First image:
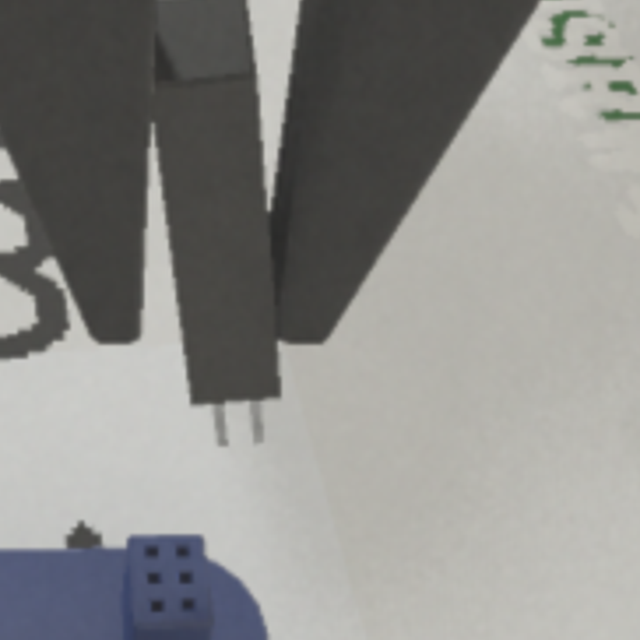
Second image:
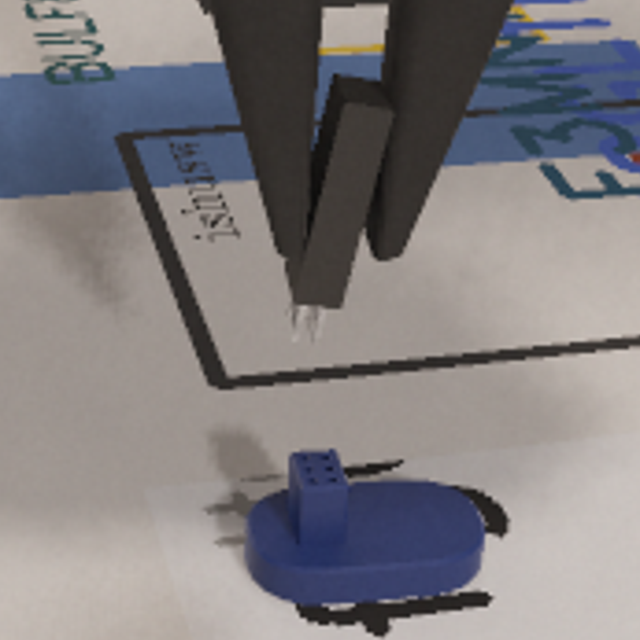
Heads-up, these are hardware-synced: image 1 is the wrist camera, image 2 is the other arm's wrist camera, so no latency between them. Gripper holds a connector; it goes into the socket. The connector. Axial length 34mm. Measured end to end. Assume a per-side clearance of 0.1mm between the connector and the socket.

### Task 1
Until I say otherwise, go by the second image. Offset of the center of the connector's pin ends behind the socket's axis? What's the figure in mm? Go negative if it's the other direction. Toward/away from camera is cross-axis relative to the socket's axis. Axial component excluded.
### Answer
-0.2

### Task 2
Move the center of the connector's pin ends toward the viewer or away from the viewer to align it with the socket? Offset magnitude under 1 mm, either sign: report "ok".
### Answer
ok

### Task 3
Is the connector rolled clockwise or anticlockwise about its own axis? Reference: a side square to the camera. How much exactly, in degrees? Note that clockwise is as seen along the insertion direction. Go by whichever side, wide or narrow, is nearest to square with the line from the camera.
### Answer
Hard to tell from this view: somewhere between 0° and 34° anticlockwise. A closer look or another angle would help.

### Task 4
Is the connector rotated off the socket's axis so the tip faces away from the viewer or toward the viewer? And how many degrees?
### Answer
1° toward

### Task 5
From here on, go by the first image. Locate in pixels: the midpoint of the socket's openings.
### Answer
(170, 577)

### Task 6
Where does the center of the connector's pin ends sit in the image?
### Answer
(237, 413)

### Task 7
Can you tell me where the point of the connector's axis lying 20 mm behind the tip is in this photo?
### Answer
(216, 207)

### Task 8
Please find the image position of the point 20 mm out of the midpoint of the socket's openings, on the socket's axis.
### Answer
(192, 417)

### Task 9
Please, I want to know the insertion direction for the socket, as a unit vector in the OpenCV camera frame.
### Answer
[-0.04, 0.72, 0.69]

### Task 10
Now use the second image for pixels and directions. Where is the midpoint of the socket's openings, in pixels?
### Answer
(319, 468)

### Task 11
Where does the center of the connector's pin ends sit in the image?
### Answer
(301, 330)

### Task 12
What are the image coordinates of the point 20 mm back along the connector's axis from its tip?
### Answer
(337, 191)

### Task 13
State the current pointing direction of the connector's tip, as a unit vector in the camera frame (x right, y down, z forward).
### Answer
[-0.25, 0.87, 0.43]

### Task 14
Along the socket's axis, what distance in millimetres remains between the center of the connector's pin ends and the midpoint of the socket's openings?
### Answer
21.0 mm

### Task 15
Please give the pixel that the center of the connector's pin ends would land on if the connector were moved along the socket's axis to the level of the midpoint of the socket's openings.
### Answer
(294, 467)

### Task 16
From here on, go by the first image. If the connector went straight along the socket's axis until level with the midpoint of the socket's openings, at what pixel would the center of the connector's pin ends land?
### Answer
(209, 581)
